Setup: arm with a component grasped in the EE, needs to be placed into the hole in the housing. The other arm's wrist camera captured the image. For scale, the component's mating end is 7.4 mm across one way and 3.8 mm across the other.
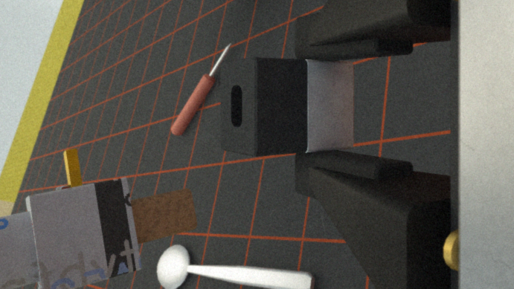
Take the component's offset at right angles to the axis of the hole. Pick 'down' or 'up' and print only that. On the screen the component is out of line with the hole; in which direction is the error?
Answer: down
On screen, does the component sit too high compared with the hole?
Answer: No
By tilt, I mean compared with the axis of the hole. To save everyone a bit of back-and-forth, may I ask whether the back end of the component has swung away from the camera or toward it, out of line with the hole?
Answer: Away
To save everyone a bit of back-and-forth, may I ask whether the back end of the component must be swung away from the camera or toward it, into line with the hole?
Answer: Toward
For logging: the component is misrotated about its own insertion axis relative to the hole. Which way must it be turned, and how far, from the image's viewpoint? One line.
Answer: clockwise 14 degrees
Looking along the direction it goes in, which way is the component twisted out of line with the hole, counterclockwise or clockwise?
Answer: It's twisted 14° counterclockwise out of line.
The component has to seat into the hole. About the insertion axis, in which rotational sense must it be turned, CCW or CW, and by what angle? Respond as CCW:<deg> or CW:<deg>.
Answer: CW:14
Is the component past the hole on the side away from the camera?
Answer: No
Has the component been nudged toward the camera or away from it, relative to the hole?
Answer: Toward it
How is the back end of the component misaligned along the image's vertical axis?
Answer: Tilted down
